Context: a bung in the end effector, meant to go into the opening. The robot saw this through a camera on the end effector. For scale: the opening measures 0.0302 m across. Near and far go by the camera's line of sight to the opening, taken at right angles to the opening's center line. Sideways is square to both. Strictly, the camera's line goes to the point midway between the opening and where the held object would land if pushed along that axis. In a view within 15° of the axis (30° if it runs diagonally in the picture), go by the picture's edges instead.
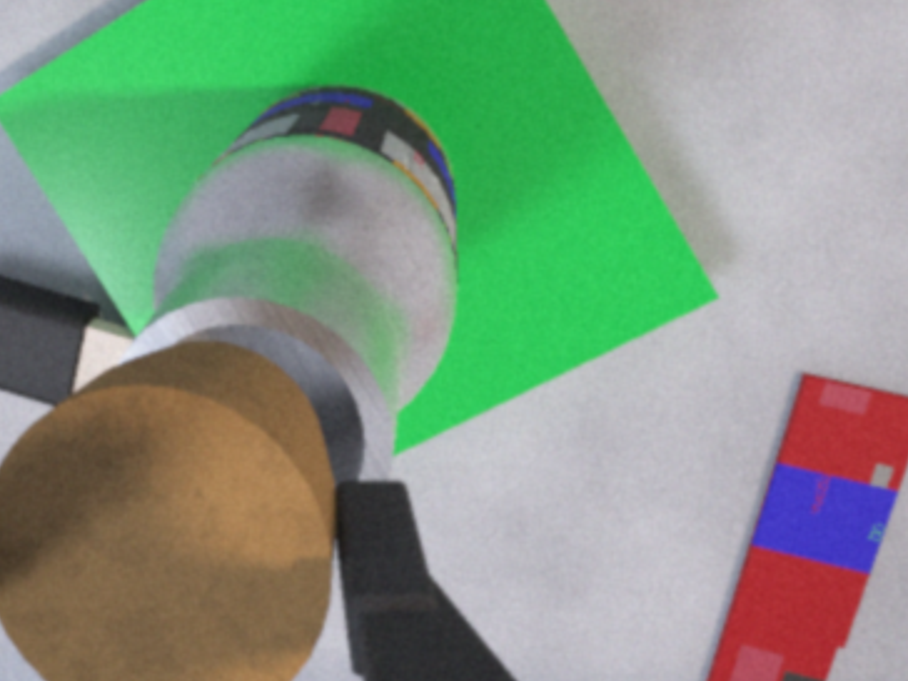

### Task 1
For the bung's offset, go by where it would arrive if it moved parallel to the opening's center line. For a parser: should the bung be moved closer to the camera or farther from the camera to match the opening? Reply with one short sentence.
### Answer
It should be moved farther from the camera.
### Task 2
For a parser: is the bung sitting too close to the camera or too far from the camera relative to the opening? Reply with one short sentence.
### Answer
It is too close to the camera.
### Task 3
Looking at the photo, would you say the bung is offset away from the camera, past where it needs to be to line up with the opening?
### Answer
No
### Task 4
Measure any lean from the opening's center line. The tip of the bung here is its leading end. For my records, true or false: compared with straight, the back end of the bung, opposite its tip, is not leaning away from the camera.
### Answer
True
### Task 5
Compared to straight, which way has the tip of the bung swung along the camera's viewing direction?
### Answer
Away from the camera
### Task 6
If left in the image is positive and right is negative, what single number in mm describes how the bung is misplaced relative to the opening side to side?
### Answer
+3.0 mm
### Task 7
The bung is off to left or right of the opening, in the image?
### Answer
Left
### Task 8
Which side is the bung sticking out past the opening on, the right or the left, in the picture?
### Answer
left
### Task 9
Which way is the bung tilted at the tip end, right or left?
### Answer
Right
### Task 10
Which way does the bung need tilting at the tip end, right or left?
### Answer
Left
